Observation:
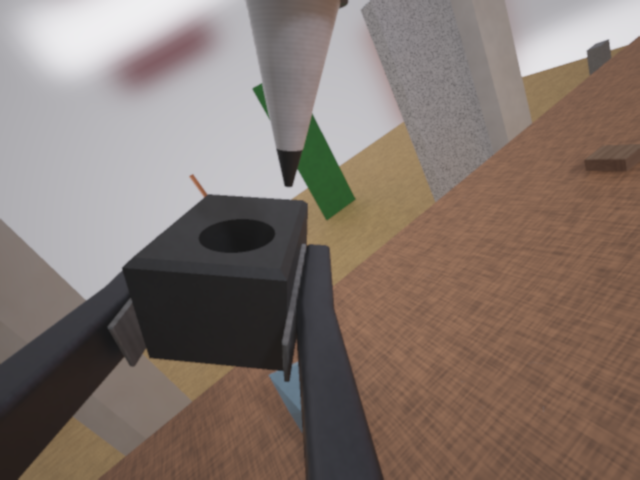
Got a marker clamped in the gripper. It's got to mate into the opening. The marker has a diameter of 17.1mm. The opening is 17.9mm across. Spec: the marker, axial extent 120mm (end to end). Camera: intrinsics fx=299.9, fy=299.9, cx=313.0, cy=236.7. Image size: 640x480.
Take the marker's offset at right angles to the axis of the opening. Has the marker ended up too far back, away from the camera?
No
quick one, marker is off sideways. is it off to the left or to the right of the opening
to the right
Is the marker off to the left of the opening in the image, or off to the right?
It's off to the right.
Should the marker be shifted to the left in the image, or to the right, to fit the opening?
It should be shifted to the left.
